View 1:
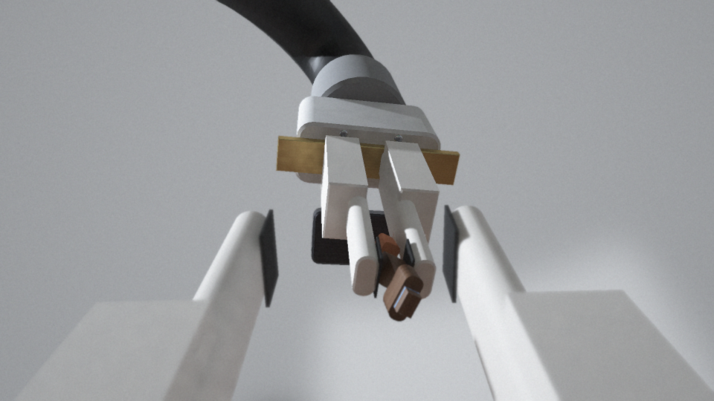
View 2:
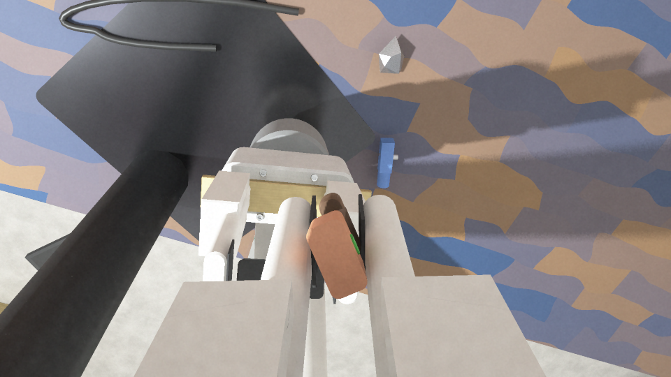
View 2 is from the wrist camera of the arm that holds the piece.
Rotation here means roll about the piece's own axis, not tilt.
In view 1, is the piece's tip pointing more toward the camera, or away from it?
Toward
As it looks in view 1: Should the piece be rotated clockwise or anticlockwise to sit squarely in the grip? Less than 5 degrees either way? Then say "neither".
Anticlockwise
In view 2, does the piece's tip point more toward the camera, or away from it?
Away
